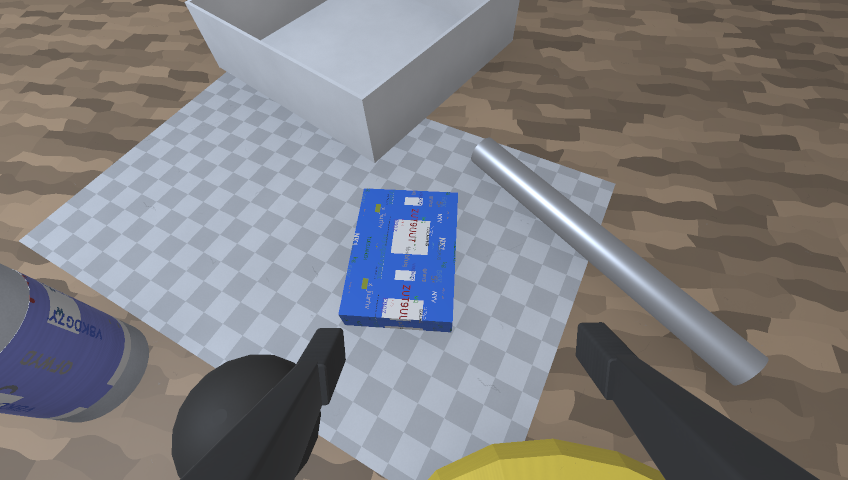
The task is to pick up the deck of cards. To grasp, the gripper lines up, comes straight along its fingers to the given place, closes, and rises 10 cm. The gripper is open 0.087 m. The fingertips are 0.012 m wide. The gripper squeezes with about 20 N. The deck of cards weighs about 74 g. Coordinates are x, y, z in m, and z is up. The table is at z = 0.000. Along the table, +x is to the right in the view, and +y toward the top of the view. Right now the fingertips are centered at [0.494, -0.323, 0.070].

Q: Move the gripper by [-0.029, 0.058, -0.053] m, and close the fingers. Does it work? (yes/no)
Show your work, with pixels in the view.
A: Open fingertips: [325, 271] and [476, 268]
Their height above the table: 0.017 m
Way in: clear.
The fingers overlap it by 0.007 m from their tips.
Width at the pads: 0.062 m
Once gripped, the pads press on it about 5° from head-on.
Weight: about 74 g
Center of mass: [404, 255]
The pads can hold that.
Answer: yes

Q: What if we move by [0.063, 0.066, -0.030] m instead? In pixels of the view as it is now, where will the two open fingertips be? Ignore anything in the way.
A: [487, 235] and [653, 231]

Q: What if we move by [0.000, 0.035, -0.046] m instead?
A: [369, 303] and [535, 299]
